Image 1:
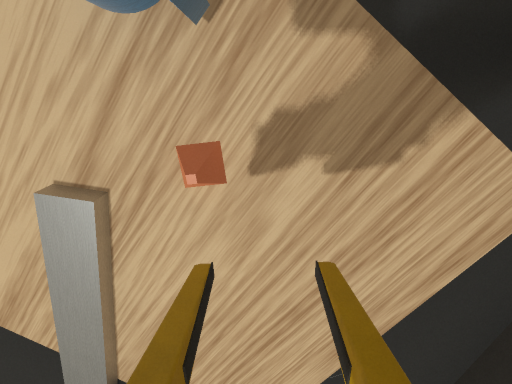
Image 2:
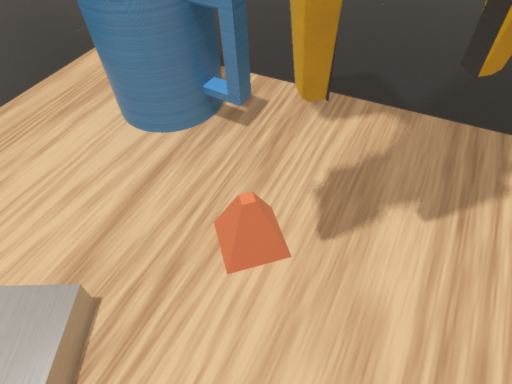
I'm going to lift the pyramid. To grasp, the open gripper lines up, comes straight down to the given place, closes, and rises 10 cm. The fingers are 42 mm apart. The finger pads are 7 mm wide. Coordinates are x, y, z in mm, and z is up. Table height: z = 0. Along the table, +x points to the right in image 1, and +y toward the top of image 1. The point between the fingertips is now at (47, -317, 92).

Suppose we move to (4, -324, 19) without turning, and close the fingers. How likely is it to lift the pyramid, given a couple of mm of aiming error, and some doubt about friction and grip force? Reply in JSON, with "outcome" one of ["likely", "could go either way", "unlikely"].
{"outcome": "unlikely"}
